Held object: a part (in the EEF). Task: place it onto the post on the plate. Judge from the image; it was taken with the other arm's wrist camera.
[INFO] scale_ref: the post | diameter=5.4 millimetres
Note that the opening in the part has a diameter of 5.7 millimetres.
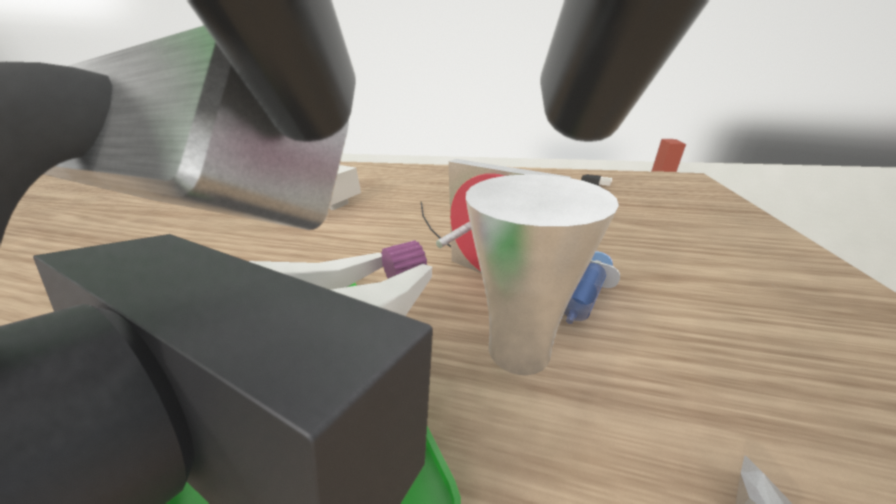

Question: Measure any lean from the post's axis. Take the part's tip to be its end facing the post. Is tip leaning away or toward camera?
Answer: toward
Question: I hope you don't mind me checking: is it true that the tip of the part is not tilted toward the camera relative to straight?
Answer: No
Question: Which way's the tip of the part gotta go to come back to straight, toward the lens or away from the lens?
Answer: Away
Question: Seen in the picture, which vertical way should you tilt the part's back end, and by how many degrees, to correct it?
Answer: Down, 14°
